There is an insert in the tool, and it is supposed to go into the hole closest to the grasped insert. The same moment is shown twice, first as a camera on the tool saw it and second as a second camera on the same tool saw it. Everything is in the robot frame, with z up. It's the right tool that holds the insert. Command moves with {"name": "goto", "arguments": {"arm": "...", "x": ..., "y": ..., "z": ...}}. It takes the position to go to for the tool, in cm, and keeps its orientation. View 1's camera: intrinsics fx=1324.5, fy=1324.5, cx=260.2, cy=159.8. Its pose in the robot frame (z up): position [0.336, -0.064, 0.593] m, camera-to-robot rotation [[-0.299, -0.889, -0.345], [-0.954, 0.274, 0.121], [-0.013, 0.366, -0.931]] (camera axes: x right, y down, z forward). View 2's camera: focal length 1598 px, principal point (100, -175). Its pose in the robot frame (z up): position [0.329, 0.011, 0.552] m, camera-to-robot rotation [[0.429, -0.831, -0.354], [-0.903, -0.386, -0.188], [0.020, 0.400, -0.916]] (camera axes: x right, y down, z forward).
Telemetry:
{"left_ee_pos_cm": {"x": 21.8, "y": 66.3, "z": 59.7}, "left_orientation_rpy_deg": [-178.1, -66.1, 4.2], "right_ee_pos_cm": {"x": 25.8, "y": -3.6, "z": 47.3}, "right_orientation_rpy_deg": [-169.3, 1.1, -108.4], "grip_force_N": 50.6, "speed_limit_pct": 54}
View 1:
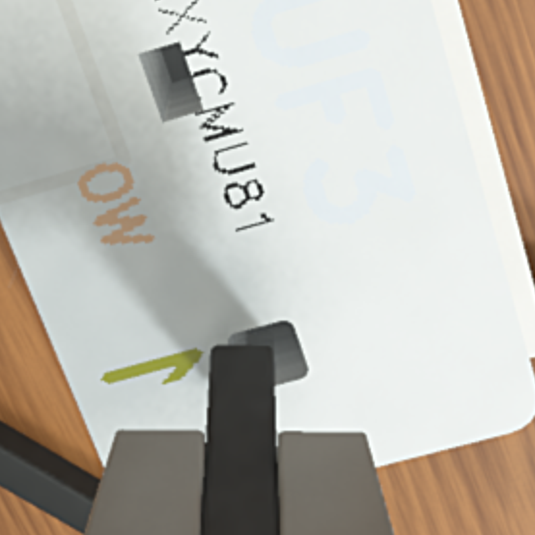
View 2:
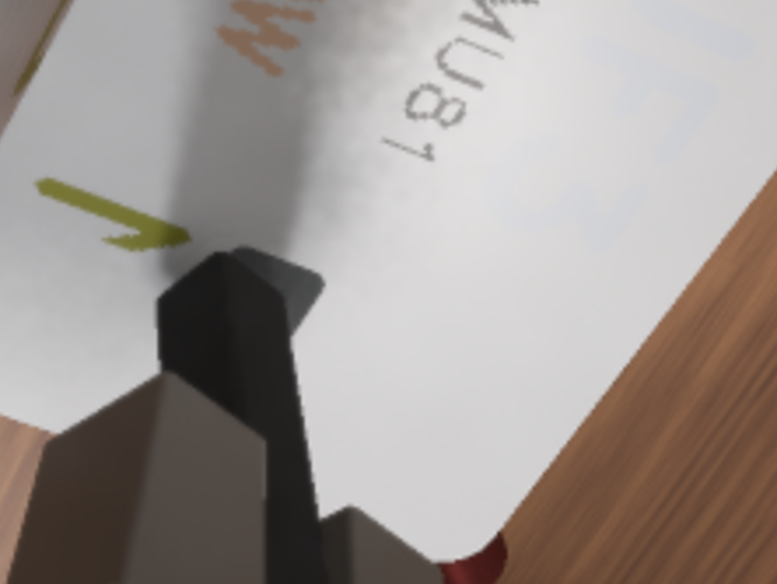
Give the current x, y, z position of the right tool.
{"x": 25.8, "y": -3.6, "z": 47.3}
